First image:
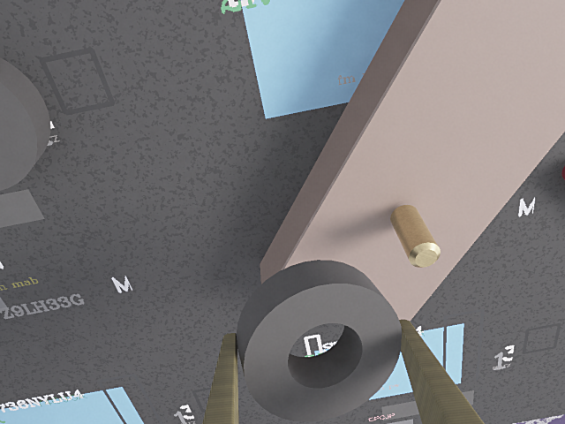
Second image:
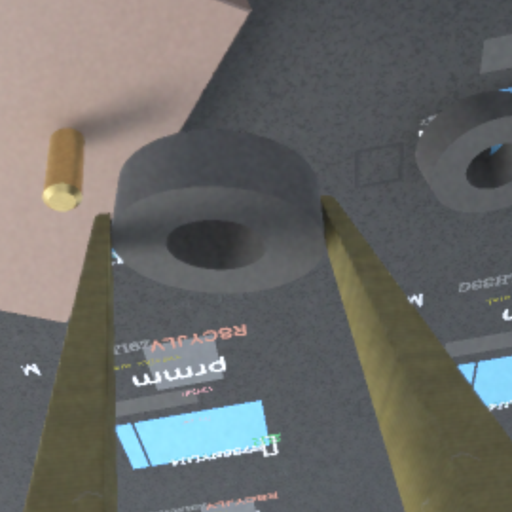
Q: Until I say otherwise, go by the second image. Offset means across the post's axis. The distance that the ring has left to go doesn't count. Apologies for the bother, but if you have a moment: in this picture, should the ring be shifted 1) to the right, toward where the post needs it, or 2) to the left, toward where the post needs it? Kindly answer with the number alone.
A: 2

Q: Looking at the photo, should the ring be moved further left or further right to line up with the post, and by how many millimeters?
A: Further left, 33.5 mm

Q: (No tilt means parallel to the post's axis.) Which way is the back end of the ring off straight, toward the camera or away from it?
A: Away from the camera, by 12°.

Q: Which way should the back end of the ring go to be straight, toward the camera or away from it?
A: Toward the camera, by 12°.

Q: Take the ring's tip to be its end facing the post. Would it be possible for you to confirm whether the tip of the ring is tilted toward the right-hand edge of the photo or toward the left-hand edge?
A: It is tilted toward the right-hand edge.

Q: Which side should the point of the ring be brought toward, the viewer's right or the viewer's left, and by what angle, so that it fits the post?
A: The viewer's left, 9°

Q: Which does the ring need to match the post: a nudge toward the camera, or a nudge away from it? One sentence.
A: It needs a nudge away from the camera.
